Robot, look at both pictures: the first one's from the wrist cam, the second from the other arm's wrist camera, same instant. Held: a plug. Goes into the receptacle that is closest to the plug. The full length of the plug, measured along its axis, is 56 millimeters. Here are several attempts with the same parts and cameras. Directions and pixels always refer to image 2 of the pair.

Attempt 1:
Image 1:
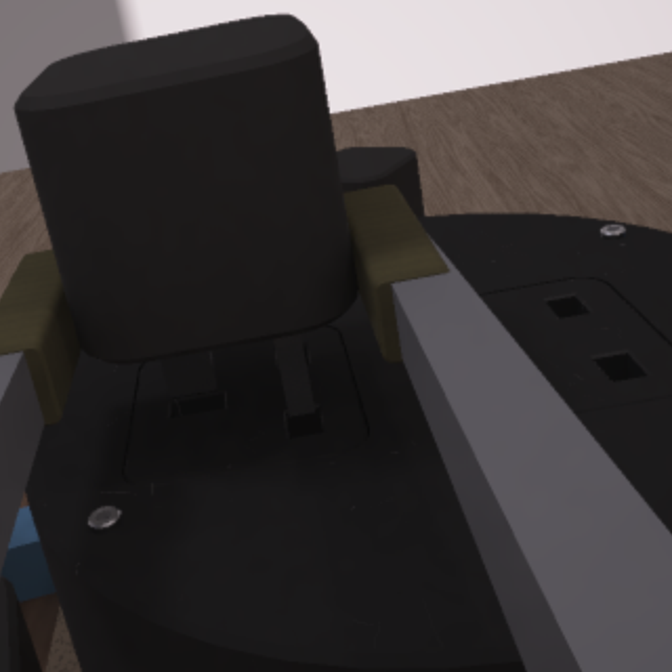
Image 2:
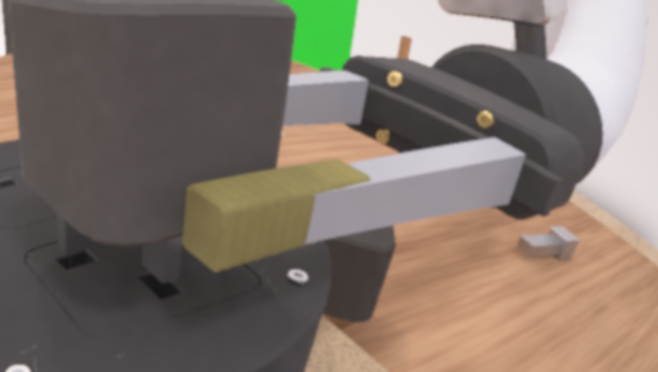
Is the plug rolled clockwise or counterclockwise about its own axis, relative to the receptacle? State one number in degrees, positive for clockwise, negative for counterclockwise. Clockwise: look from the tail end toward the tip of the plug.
0
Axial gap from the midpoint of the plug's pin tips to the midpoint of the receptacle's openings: 2.6 mm

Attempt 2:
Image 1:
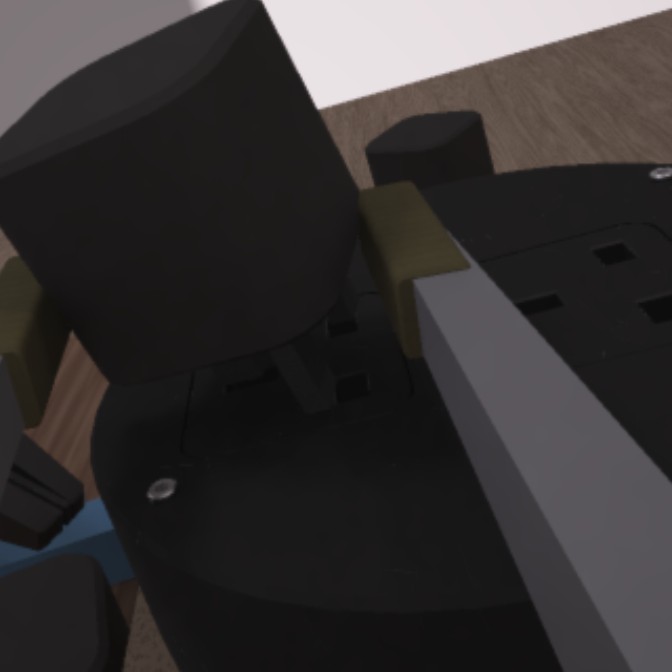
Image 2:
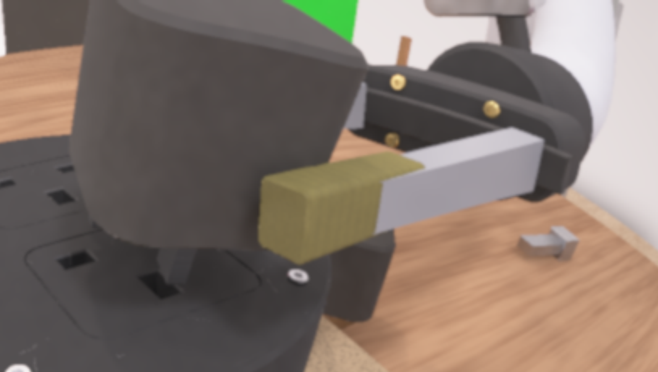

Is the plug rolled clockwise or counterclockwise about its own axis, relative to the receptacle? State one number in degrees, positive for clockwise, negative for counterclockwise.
17
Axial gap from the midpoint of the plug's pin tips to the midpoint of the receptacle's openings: 3.0 mm

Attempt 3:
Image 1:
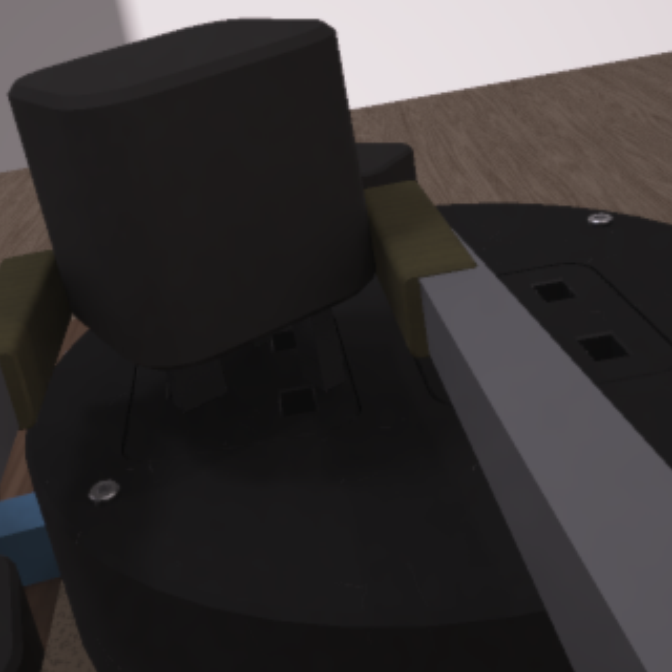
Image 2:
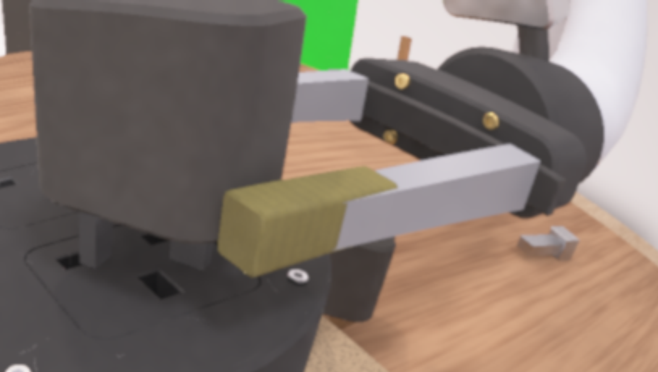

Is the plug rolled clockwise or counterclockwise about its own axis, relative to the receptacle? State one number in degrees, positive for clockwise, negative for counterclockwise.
-28
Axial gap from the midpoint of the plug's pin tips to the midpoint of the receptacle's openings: 1.9 mm

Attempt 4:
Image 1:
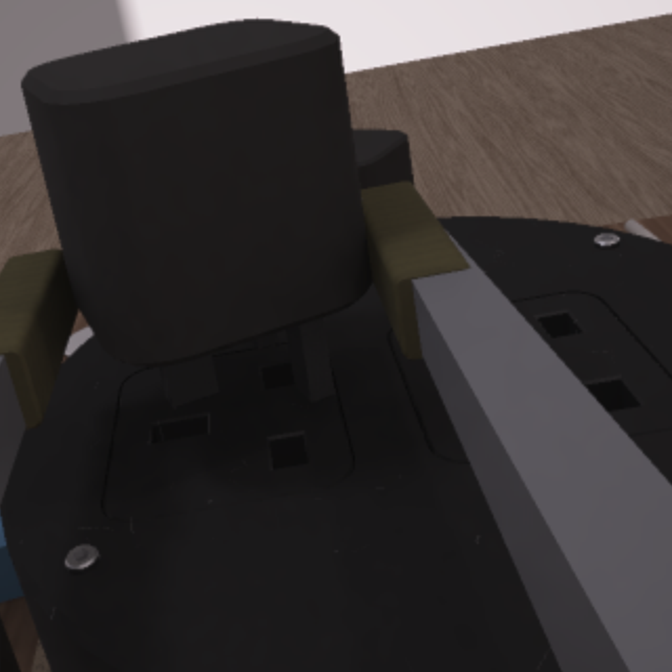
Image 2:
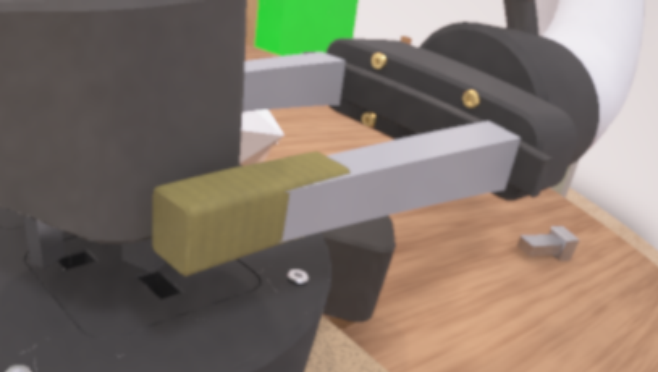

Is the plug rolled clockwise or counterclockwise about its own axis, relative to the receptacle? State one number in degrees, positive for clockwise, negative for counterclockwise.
-20
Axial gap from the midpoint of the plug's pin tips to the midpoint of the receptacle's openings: 3.5 mm

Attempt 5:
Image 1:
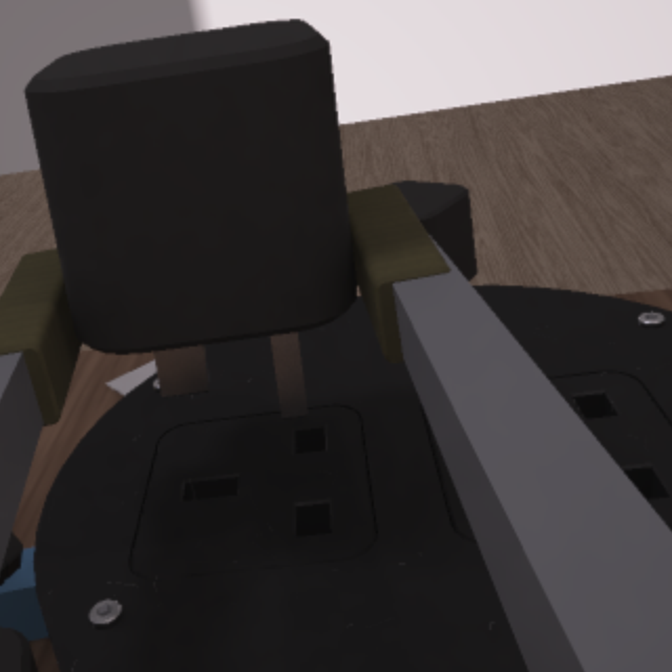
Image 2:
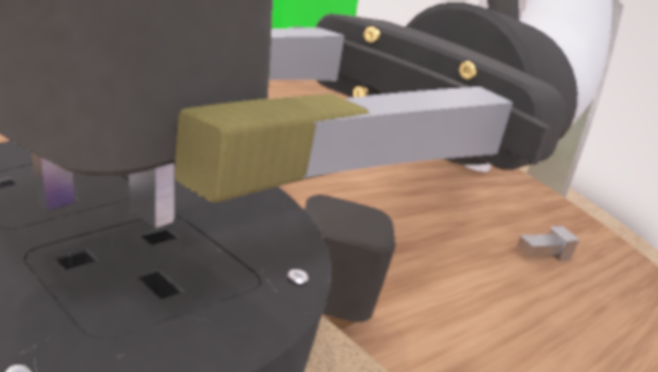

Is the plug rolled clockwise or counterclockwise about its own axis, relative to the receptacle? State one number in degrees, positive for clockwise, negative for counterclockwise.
-4
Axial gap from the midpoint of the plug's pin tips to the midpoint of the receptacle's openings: 16.3 mm

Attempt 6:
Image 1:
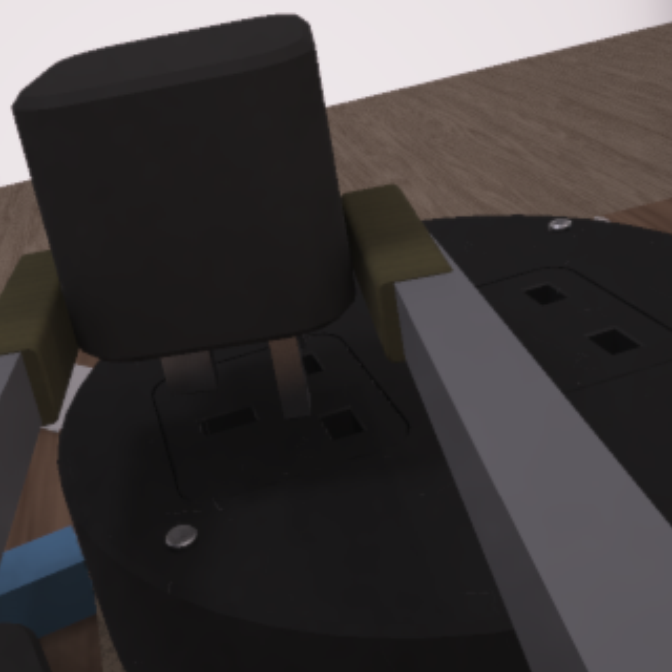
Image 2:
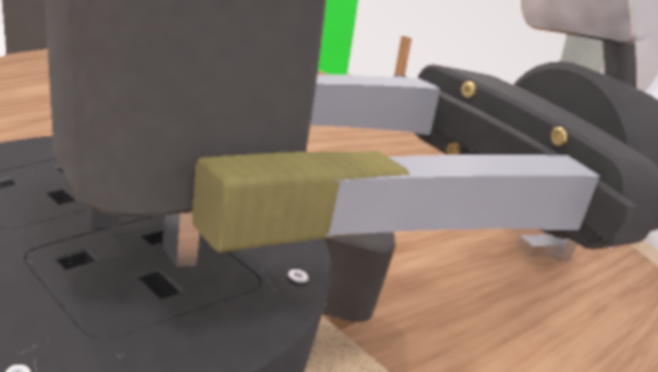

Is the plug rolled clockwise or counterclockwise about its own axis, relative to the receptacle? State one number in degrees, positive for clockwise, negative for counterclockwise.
14
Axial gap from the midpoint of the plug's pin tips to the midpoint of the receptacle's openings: 8.1 mm
